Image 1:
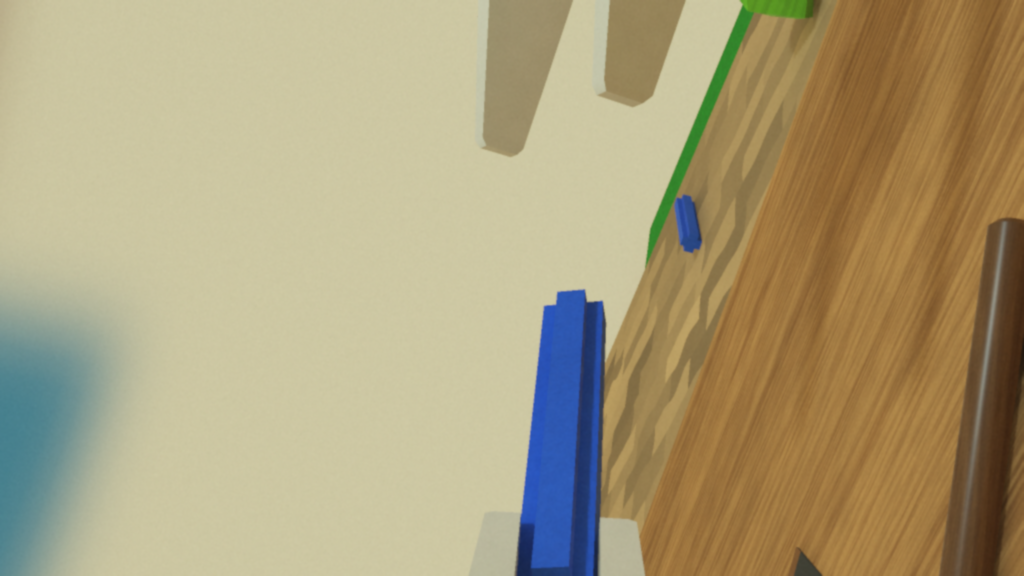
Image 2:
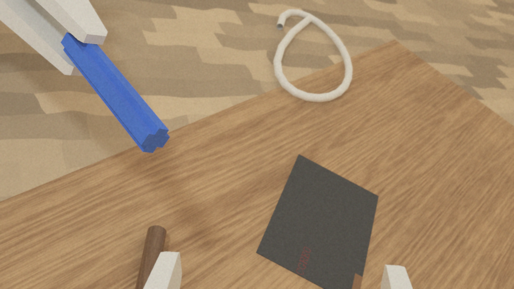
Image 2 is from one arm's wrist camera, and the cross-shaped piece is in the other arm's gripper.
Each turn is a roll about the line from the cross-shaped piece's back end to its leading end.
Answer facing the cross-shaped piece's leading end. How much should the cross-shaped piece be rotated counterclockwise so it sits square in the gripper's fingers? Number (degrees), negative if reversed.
10

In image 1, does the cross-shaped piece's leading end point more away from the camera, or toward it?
away
